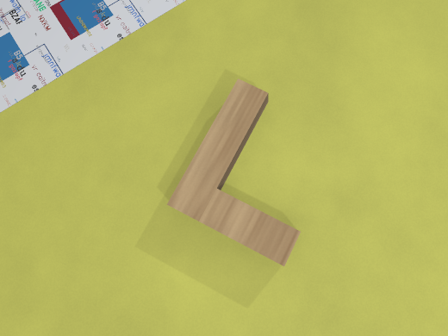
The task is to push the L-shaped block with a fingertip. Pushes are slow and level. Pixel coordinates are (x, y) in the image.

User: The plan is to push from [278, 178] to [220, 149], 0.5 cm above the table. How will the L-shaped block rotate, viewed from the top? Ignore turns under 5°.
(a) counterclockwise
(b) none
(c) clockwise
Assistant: a
